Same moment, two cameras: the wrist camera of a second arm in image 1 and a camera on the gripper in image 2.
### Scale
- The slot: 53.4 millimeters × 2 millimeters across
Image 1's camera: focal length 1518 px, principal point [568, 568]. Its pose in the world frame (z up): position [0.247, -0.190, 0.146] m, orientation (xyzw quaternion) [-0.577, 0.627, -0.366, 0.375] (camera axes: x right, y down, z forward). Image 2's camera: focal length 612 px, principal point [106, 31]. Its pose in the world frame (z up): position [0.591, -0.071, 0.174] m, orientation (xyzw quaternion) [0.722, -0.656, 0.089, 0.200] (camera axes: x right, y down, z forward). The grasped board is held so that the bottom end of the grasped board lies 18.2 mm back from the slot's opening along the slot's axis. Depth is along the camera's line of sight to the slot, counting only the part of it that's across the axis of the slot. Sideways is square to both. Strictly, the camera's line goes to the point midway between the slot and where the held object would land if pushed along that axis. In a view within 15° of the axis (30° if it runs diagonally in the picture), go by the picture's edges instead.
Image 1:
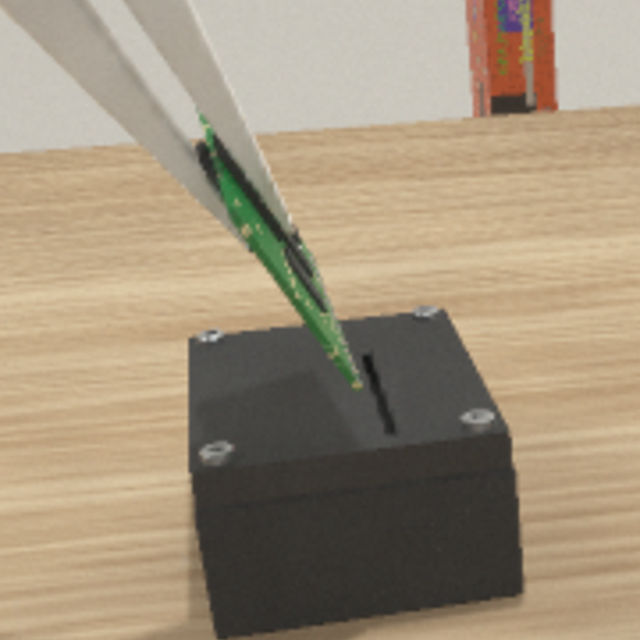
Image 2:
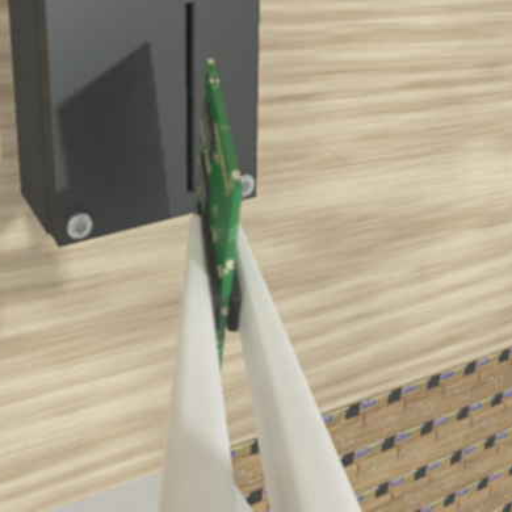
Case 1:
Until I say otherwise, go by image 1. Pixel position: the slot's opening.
[377, 389]

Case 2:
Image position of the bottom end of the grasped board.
[333, 320]

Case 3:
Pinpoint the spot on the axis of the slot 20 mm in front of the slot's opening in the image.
[367, 298]

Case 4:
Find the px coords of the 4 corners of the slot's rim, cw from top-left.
[360, 352], [369, 351], [397, 433], [387, 434]

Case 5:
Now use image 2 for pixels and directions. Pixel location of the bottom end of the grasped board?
[201, 153]

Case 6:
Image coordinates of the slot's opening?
[190, 101]

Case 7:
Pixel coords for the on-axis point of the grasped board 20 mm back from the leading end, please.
[210, 212]

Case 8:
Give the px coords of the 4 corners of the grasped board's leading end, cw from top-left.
[205, 60], [212, 60], [198, 233], [192, 233]

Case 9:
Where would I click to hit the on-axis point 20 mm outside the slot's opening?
[233, 124]

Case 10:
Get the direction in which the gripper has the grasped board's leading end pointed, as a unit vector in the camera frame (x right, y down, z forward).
[0.04, -0.44, 0.89]

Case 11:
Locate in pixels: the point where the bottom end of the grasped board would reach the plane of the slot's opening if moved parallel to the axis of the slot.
[165, 129]

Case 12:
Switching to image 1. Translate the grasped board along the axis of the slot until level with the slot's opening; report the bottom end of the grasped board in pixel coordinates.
[344, 404]

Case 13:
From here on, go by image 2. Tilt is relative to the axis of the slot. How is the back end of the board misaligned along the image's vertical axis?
Tilted down

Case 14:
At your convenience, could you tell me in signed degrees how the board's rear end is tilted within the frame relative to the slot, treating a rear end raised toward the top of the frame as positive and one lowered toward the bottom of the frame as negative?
-27.1°

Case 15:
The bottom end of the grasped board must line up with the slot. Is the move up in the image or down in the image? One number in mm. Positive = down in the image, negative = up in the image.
-10

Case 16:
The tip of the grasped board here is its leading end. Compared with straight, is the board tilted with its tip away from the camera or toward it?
It's tilted with its tip away from the camera.

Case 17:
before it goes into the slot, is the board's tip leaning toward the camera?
no

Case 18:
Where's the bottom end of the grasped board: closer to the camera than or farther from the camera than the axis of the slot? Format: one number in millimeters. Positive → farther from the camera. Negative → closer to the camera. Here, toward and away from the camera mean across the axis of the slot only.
-2

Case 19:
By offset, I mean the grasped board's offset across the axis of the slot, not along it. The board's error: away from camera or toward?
Toward the camera.

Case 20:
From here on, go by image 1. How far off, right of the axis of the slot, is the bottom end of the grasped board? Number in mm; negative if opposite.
-7

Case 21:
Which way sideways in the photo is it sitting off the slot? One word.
left
